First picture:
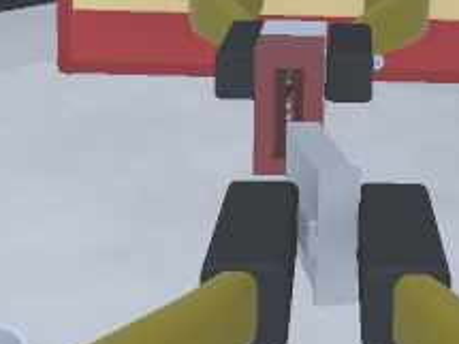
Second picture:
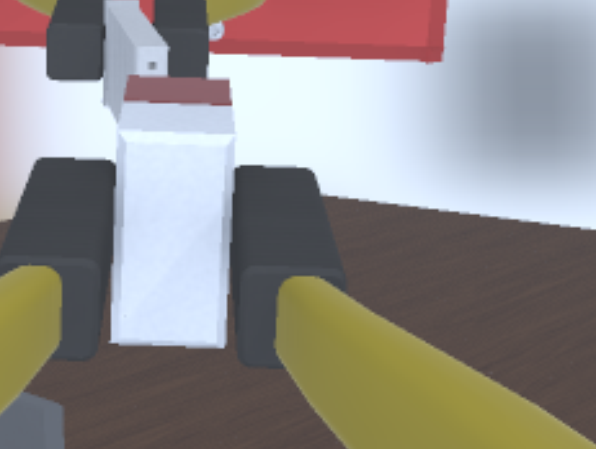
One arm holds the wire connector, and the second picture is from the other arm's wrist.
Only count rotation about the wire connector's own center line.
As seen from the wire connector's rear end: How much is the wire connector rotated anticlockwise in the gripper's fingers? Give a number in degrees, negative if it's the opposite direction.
0
